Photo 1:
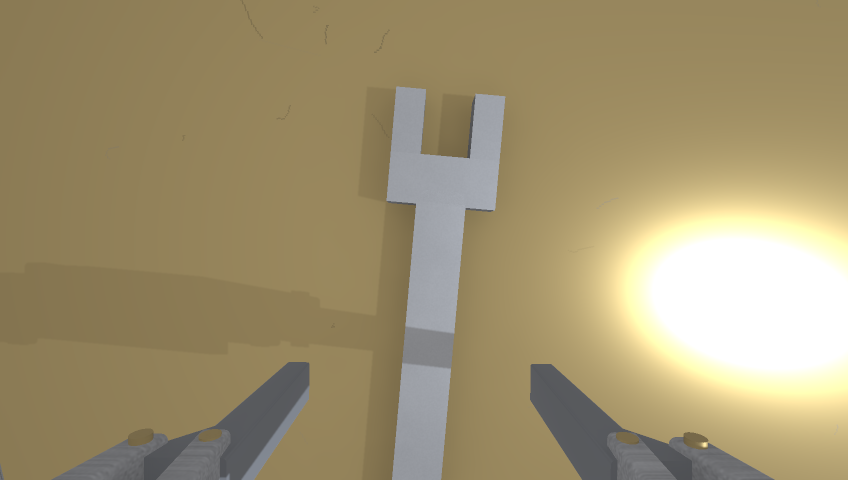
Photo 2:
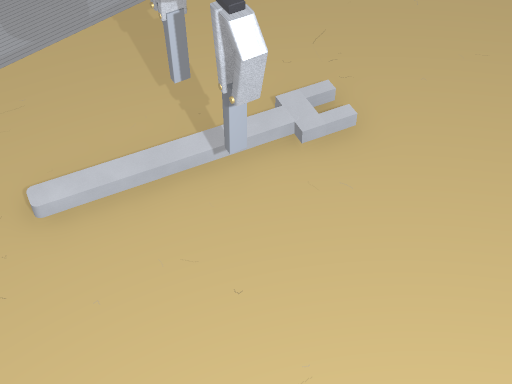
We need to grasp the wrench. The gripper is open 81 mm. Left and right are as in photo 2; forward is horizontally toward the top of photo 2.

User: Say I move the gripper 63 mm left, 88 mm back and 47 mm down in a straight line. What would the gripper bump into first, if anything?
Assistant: The wrench
